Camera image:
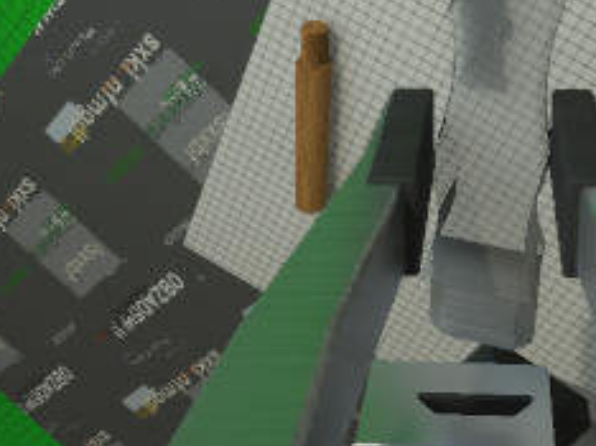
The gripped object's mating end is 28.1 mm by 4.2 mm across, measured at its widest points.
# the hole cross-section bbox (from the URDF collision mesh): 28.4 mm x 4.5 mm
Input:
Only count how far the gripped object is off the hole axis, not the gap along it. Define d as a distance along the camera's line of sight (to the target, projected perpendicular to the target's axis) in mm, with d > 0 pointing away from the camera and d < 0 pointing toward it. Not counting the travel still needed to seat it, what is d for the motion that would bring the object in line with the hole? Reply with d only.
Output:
-5.3
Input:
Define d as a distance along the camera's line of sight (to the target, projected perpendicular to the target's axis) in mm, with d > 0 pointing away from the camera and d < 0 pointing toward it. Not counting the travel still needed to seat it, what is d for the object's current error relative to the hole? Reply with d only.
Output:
5.3
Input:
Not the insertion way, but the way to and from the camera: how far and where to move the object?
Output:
5.3 mm closer to the camera
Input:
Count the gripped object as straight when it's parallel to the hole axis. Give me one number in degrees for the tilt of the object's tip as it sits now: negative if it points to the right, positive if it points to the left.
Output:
+2°
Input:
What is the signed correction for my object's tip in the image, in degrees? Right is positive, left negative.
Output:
2°
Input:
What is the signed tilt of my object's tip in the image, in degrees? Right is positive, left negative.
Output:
-2°
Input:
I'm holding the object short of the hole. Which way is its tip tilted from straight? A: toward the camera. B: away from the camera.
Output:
A
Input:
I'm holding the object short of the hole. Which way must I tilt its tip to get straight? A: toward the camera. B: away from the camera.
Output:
B
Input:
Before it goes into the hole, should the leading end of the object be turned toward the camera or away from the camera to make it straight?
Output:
away
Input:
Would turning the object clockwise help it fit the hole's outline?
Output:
No.
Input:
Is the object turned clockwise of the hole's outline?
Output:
Yes.
